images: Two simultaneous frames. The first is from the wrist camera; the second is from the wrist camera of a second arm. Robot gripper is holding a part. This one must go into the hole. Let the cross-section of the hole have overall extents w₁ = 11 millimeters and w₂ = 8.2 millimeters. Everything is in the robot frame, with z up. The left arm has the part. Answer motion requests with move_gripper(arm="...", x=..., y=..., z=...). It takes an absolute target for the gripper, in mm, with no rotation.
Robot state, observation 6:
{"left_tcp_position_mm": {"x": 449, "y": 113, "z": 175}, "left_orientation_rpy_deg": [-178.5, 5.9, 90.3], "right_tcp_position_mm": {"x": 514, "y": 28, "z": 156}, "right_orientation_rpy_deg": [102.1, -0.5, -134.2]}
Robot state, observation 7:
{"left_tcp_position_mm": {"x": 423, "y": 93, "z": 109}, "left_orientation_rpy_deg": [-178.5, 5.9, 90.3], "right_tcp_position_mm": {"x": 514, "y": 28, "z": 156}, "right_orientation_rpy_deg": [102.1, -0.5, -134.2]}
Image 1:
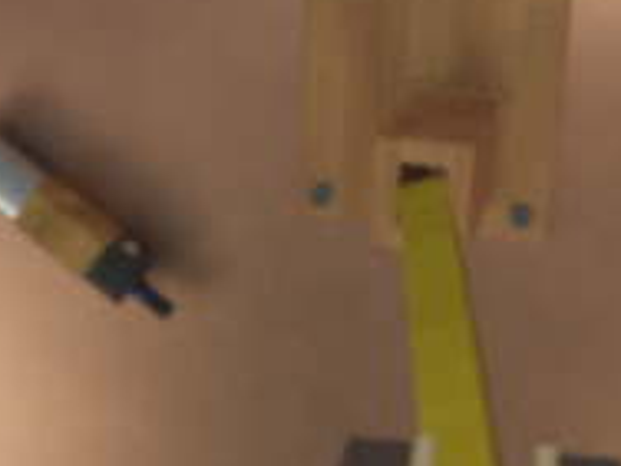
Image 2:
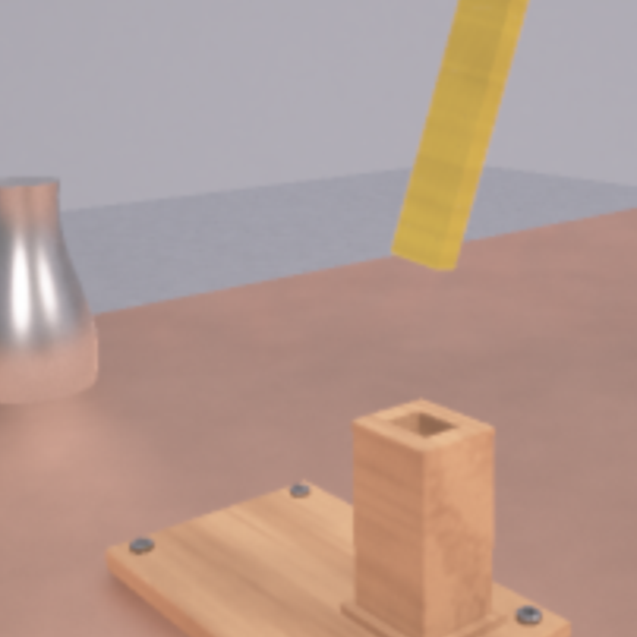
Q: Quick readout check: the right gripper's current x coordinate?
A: 514

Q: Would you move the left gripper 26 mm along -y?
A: move_gripper(arm="left", x=423, y=67, z=109)
